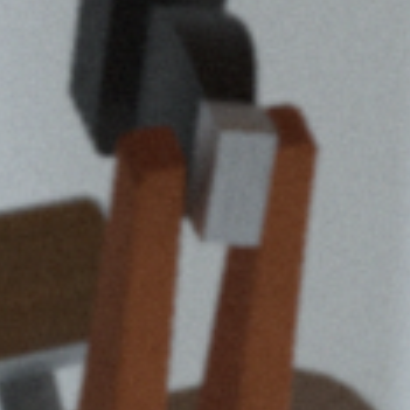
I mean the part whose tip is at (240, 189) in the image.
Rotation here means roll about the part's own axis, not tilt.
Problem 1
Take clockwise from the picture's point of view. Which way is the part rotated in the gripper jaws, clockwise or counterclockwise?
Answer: clockwise
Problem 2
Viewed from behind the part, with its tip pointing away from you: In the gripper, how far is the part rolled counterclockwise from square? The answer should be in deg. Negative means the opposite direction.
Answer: 13
